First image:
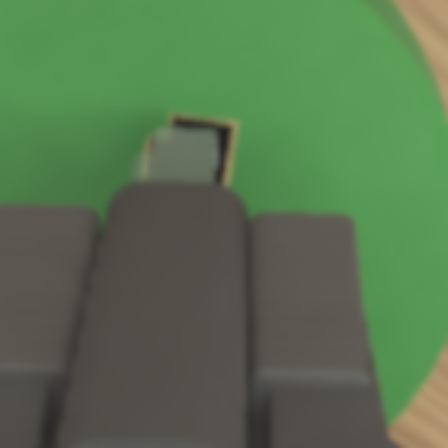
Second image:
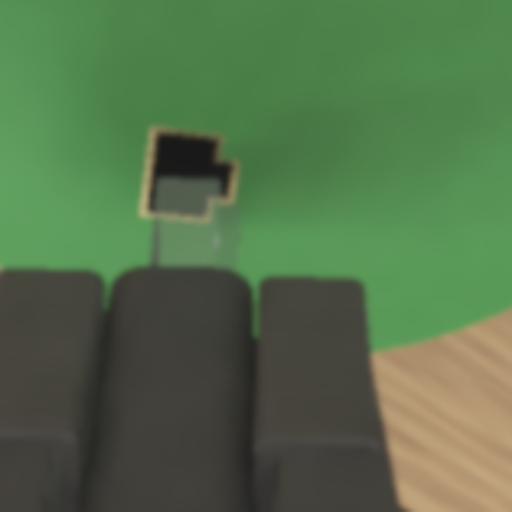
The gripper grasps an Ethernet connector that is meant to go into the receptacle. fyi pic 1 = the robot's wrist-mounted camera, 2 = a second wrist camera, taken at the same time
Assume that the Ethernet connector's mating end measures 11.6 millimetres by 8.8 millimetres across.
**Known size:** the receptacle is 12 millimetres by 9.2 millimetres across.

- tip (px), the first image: (185, 174)
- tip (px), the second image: (189, 218)
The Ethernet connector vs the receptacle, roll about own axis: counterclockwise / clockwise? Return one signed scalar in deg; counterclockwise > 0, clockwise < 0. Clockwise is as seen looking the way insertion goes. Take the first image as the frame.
7
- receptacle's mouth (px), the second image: (181, 175)
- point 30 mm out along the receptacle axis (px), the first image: (182, 311)
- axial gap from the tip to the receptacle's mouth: 5 mm
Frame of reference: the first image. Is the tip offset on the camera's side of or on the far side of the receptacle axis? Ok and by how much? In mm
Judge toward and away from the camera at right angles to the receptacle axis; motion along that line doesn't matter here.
2 mm to the camera's side
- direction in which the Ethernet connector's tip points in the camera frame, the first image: [-0.03, -0.46, 0.89]
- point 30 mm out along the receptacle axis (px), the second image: (166, 376)
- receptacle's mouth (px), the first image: (196, 166)
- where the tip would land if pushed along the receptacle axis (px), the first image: (187, 152)
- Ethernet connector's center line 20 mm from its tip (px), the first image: (174, 269)
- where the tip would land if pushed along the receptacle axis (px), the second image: (191, 187)
